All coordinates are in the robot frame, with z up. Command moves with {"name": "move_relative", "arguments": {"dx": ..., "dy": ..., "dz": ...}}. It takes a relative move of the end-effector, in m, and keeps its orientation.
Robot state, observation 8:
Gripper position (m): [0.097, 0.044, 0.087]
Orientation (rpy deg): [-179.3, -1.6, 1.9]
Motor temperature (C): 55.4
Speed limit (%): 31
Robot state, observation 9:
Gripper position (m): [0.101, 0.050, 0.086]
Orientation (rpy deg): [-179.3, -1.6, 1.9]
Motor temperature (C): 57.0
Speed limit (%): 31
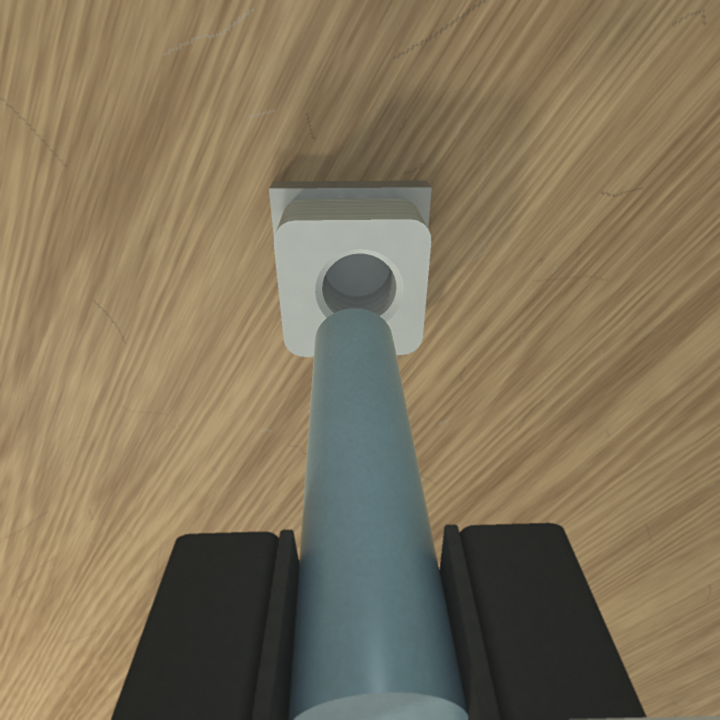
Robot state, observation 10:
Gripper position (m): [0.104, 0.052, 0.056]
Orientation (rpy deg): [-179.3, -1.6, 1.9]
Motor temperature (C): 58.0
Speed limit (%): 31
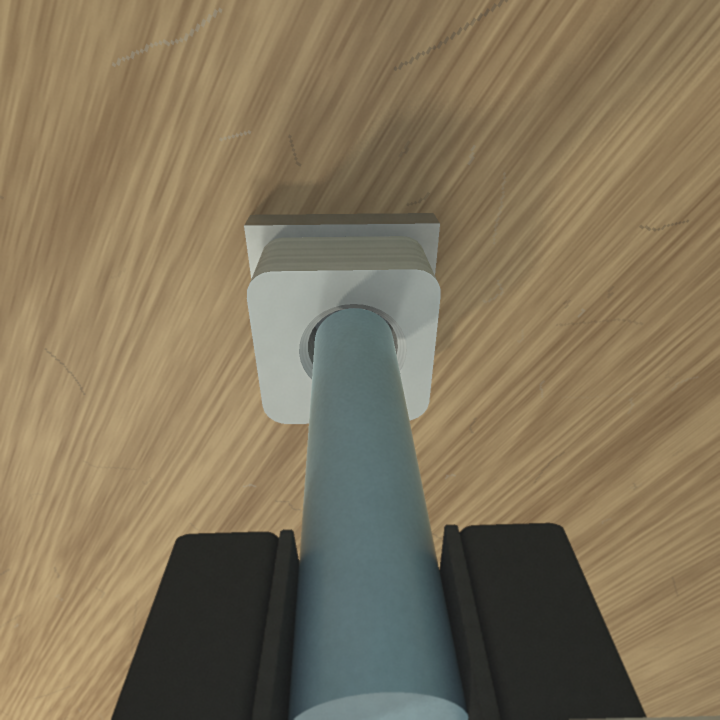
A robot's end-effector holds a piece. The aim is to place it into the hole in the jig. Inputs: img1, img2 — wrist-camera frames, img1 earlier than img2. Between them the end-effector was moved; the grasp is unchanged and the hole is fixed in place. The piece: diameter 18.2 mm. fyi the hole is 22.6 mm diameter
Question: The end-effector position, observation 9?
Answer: [0.101, 0.050, 0.086]
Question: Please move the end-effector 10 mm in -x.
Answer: {"name": "move_relative", "arguments": {"dx": -0.010, "dy": 0.000, "dz": 0.000}}
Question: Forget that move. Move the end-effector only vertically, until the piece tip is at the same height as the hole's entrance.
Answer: {"name": "move_relative", "arguments": {"dx": 0.000, "dy": 0.000, "dz": -0.004}}
